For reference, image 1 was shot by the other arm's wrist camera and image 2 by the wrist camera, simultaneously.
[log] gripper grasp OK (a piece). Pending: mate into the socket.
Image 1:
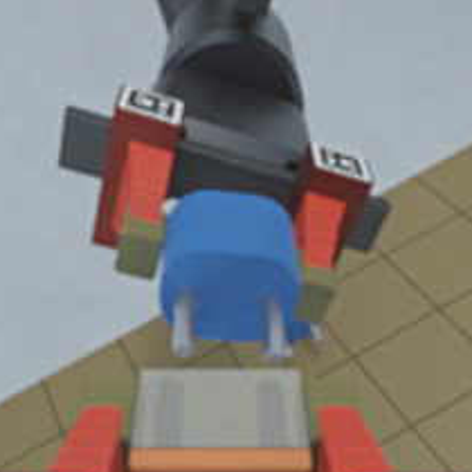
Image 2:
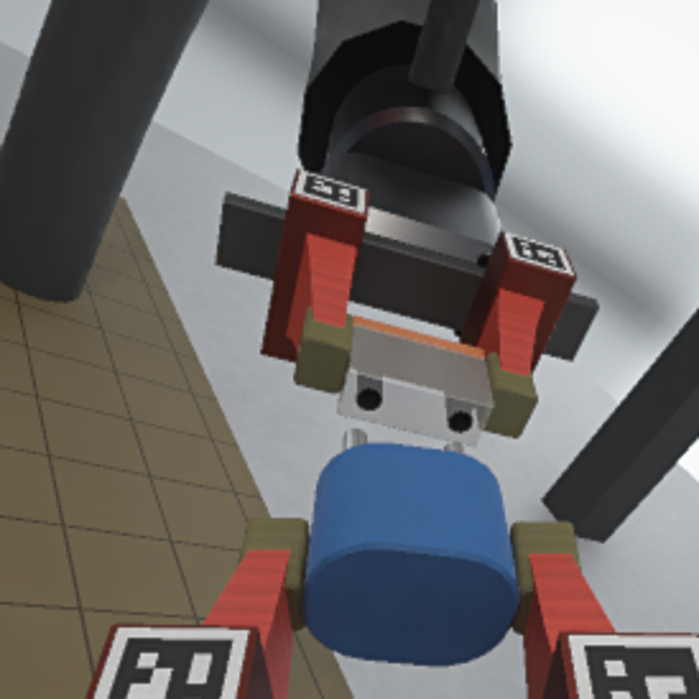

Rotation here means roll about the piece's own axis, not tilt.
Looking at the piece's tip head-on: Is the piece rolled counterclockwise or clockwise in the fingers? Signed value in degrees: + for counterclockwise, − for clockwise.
9
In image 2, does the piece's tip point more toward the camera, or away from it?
away
